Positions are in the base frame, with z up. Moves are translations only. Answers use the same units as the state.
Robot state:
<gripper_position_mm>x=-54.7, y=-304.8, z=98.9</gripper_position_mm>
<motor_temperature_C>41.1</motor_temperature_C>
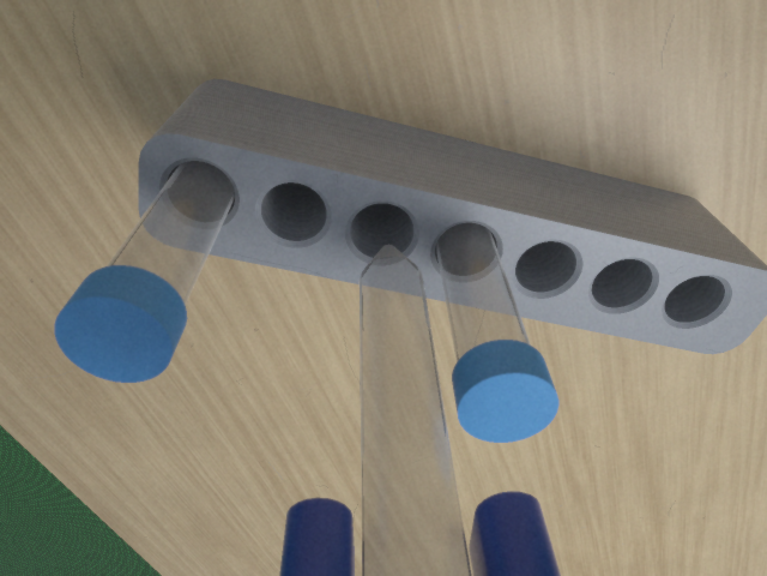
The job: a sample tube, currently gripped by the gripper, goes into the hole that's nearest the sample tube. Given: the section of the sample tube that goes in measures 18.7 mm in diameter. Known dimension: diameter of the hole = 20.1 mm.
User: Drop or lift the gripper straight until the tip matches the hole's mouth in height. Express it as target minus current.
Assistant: x=0.0, y=0.0, z=-1.2
